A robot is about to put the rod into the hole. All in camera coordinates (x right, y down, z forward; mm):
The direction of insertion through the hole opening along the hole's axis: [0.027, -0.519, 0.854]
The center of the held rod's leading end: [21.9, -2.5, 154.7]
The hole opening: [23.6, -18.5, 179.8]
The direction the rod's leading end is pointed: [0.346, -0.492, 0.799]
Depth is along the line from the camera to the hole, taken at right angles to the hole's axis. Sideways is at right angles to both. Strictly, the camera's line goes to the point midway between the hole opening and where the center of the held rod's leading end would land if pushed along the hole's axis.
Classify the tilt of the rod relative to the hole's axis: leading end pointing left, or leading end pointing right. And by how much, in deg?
right, 18°

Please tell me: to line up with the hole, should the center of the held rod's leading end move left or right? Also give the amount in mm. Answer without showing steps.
right, 1.0 mm

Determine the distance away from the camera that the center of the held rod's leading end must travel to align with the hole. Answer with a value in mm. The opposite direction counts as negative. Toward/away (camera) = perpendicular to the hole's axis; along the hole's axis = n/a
-0.5
